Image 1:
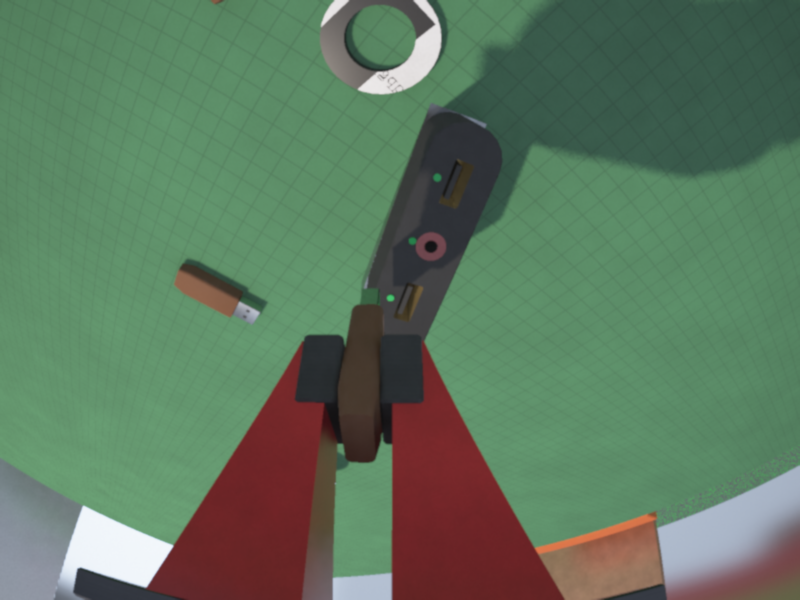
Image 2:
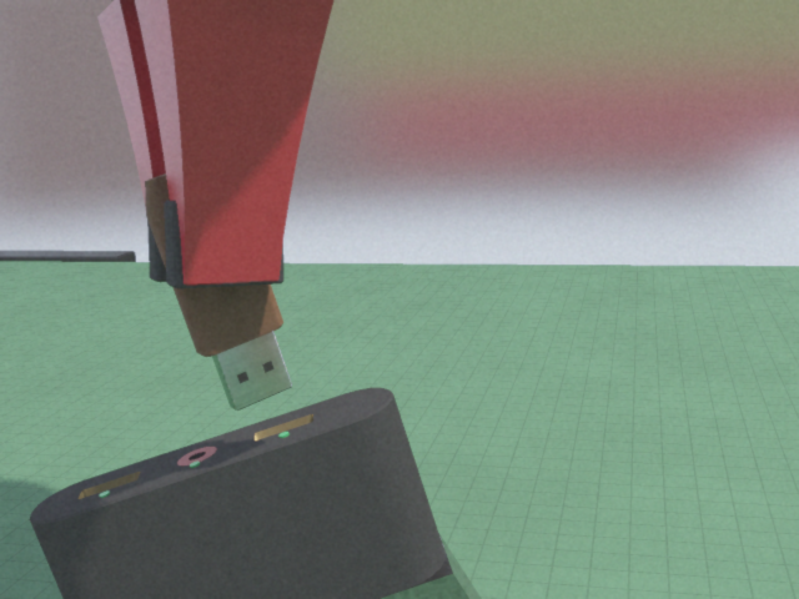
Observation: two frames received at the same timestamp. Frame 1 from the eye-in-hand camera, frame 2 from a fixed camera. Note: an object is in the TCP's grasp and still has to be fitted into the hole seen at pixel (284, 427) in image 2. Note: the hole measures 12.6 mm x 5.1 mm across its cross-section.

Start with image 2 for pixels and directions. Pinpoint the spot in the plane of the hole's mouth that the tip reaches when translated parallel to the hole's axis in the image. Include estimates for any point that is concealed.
(279, 446)

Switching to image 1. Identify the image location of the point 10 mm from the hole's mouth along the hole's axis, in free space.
(408, 321)

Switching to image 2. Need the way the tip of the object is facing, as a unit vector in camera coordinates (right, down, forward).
[0.29, 0.93, 0.22]

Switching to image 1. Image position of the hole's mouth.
(408, 302)

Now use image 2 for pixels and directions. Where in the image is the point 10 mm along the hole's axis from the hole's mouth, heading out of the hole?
(268, 382)

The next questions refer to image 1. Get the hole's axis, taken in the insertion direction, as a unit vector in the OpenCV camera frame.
[-0.01, -0.52, 0.86]

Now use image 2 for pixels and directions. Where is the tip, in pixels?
(261, 397)

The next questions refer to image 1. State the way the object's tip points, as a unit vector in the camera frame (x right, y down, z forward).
[-0.01, -0.52, 0.86]

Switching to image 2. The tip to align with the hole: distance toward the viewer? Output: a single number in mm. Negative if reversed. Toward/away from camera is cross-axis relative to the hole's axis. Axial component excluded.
-10.6

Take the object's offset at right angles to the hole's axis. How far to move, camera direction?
10.6 mm away from the camera.

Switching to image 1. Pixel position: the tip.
(371, 308)

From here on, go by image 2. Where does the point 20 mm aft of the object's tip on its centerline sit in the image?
(227, 301)

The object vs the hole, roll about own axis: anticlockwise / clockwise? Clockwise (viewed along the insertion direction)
Anticlockwise

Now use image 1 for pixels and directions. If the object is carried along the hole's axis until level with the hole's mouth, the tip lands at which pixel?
(373, 289)

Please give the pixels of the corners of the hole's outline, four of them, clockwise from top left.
(407, 282), (423, 287), (409, 322), (392, 317)
